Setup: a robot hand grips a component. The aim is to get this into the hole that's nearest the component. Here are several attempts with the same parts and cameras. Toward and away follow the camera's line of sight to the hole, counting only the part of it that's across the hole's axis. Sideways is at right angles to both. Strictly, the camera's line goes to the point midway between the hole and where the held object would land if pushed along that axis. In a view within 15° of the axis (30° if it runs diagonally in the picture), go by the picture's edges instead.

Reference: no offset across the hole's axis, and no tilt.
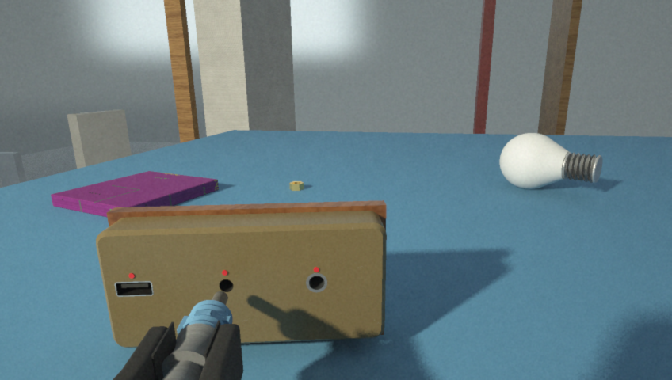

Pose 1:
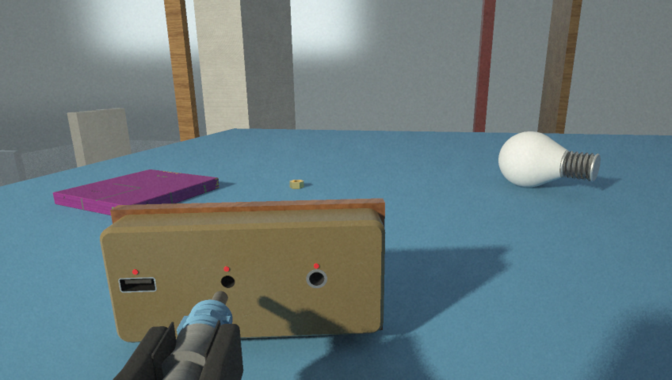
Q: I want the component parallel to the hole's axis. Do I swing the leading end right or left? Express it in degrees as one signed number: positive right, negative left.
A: 0
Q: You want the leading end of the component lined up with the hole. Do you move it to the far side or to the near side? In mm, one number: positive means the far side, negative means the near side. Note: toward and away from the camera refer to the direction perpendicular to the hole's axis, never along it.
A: 0.1
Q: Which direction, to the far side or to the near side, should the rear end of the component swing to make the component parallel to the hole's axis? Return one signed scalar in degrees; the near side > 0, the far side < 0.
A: 0

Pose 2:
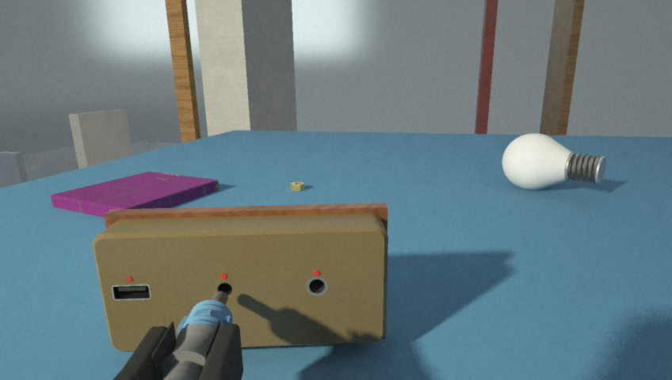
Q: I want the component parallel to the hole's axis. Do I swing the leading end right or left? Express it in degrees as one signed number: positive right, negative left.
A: 0
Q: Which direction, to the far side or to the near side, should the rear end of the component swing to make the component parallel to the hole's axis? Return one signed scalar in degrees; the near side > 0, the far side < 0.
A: 0
